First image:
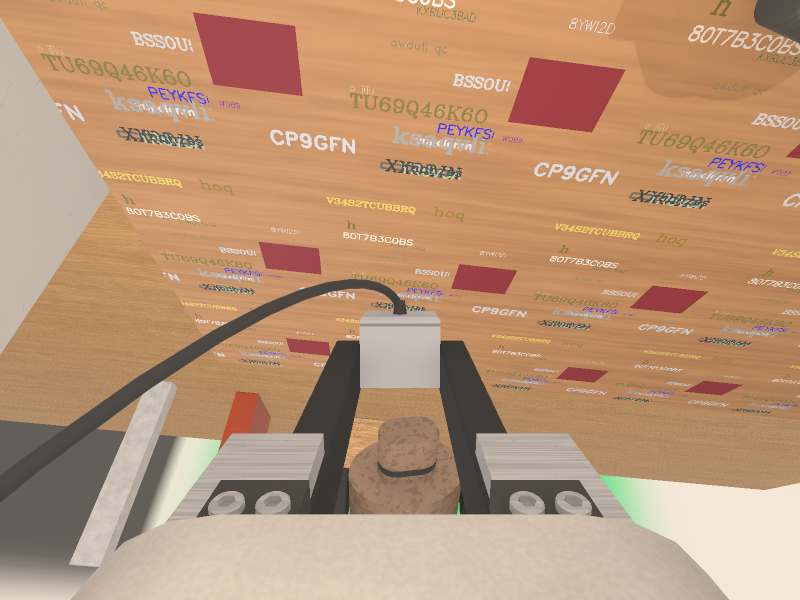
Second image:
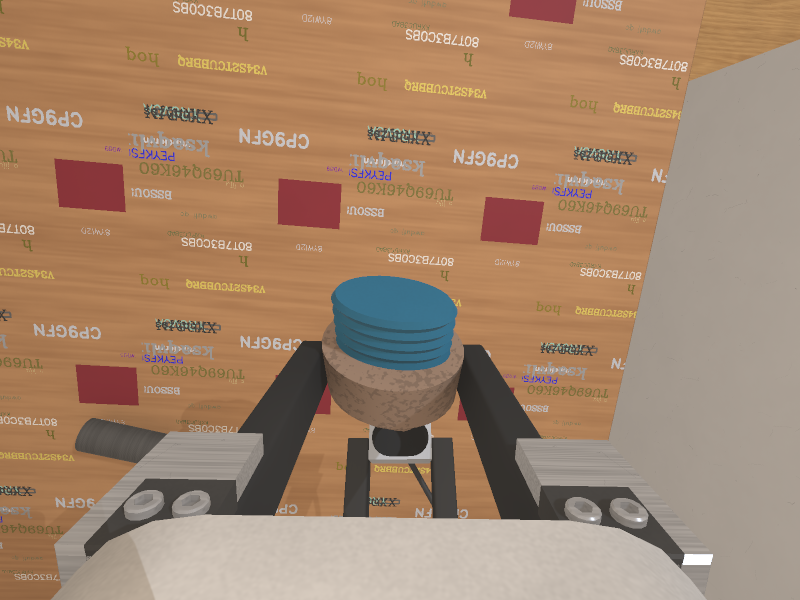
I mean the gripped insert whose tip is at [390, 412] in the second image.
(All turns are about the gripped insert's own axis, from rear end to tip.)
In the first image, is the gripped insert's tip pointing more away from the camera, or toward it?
toward

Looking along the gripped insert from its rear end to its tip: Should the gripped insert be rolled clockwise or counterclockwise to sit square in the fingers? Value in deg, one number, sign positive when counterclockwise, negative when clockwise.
10

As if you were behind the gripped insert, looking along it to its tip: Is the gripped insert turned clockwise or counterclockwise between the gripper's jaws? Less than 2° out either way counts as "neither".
clockwise
